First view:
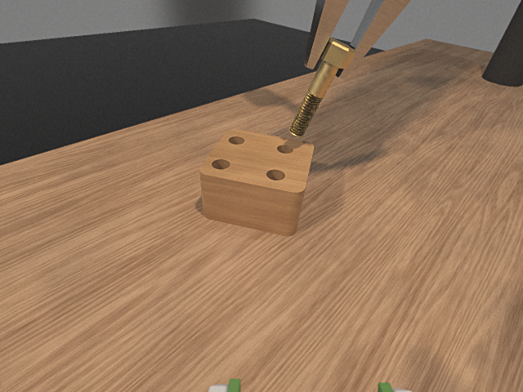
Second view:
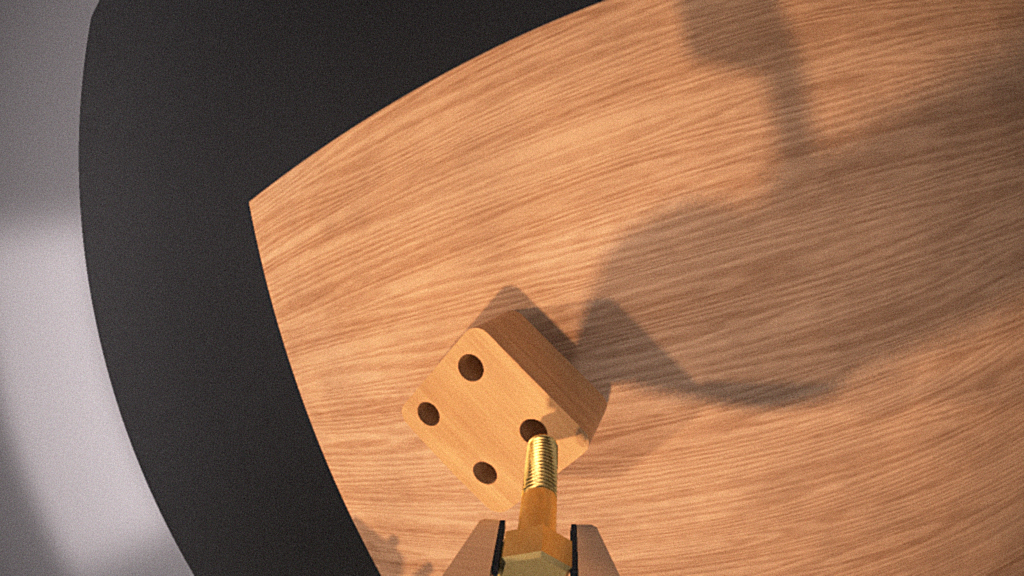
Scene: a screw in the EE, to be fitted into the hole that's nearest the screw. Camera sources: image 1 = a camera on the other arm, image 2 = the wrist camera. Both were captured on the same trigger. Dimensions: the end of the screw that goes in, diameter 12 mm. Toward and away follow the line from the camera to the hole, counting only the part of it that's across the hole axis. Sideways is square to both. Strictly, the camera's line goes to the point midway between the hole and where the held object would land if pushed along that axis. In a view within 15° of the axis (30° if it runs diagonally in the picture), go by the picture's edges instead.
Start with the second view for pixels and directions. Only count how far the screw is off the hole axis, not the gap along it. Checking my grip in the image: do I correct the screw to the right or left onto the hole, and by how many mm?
Left, 6 mm
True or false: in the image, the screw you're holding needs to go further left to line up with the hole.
True
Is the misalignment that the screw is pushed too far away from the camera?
No
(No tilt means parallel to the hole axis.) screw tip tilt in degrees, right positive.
-17.7
